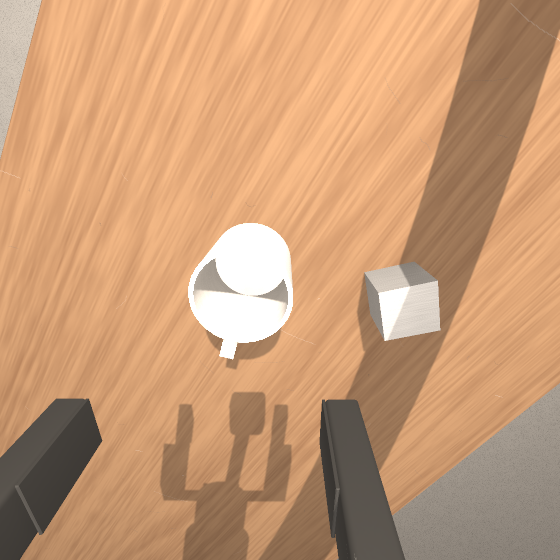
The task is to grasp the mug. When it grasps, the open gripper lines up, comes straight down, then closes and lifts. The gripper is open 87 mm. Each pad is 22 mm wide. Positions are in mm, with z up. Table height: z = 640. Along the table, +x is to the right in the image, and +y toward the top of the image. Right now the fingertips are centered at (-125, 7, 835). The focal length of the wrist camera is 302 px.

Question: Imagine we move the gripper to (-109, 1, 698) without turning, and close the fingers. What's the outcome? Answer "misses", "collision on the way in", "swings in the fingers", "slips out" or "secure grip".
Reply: collision on the way in
